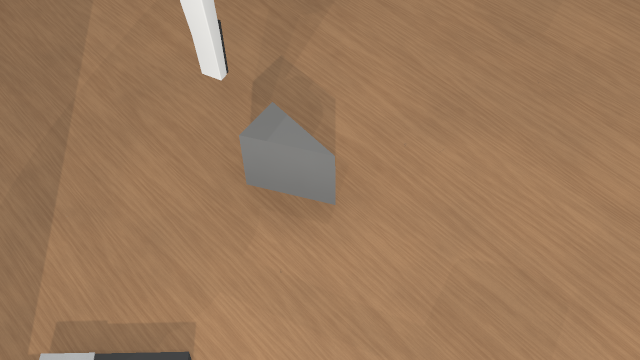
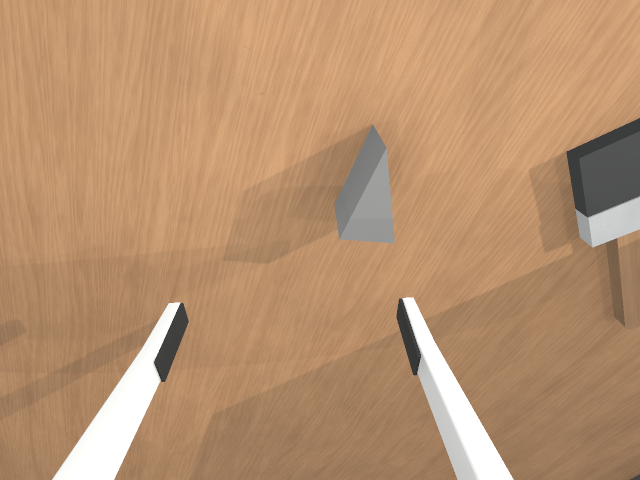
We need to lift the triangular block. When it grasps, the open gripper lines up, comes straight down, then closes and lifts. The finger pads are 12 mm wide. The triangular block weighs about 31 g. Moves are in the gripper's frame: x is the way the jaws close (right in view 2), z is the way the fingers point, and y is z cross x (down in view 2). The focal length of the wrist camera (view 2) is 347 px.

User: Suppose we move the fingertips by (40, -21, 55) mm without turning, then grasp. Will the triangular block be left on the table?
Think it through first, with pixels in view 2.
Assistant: Open fingertips: (277, 215) and (449, 212)
Their height above the table: 26 mm
Way in: clear.
The fingers overlap it by 16 mm from their tips.
Width at the pads: 29 mm
Once gripped, the pads press on it about 15° from head-on.
Weight: about 31 g
Center of mass: (367, 195), 10 mm horizontally from the middle of where it's gripped
The pads can hold that.
Answer: No
